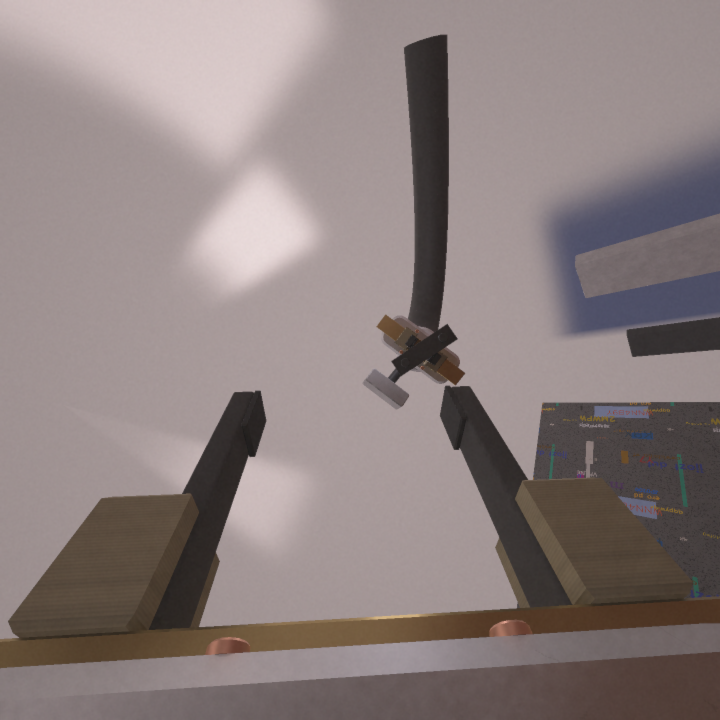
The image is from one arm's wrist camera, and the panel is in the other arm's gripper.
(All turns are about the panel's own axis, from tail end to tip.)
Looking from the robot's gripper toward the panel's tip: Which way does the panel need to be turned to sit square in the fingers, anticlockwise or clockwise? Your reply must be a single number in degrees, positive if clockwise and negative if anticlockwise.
19
